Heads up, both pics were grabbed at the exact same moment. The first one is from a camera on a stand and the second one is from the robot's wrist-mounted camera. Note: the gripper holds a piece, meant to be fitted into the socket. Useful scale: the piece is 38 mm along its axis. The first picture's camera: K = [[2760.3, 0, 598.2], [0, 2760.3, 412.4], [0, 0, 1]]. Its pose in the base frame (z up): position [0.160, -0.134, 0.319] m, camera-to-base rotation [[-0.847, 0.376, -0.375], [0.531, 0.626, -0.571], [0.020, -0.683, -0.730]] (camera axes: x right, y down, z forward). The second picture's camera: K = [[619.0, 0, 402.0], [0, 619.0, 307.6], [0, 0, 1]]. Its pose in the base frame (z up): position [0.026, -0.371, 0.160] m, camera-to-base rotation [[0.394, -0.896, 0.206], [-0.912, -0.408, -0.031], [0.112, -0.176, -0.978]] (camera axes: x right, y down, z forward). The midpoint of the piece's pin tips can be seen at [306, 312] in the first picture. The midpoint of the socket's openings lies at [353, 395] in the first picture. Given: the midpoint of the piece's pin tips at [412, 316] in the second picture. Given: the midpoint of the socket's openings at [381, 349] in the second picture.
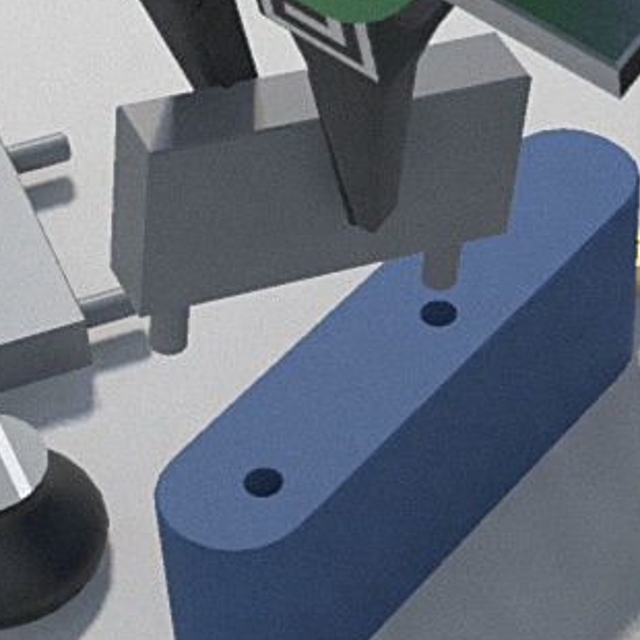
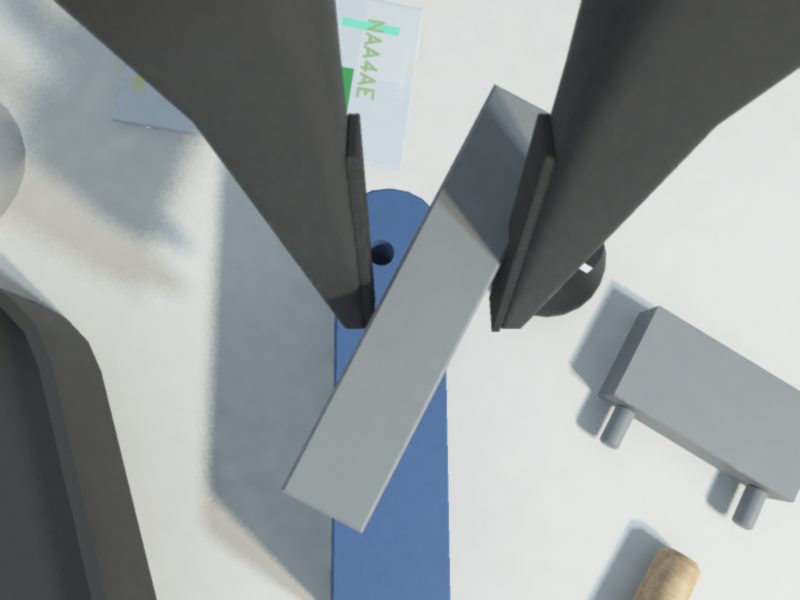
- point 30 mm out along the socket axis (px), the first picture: [343, 239]
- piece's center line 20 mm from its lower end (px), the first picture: [318, 199]
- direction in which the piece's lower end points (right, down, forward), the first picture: [-0.15, 0.72, 0.68]
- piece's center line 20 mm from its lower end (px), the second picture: [419, 310]
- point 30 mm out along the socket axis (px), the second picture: [396, 327]
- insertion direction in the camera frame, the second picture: [-0.11, 0.18, 0.98]
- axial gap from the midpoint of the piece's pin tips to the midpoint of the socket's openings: 0.017 m
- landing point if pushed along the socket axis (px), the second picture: [401, 330]
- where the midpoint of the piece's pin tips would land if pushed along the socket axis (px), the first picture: [313, 399]

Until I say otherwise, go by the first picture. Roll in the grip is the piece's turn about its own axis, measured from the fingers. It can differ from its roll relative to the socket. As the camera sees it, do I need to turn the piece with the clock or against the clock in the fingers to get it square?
against

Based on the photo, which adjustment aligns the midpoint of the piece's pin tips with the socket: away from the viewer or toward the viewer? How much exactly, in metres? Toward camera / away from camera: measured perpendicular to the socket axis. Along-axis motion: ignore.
0.000 m

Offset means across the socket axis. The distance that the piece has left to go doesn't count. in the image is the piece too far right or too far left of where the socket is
too far left

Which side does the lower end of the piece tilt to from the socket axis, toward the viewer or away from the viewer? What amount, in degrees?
toward, 2°

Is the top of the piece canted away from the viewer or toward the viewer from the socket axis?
away

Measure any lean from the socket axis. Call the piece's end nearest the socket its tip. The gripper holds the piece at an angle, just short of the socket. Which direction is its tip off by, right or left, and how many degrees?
Left, 8 degrees

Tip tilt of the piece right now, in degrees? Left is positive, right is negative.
+8°

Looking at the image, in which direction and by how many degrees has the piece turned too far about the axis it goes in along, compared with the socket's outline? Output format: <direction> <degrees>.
clockwise 27

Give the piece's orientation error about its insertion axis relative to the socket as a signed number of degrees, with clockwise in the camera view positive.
27°

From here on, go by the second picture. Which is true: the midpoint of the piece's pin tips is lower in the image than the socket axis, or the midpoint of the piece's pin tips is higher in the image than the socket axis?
higher

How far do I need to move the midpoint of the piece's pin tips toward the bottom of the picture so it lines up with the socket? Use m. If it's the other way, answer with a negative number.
0.004
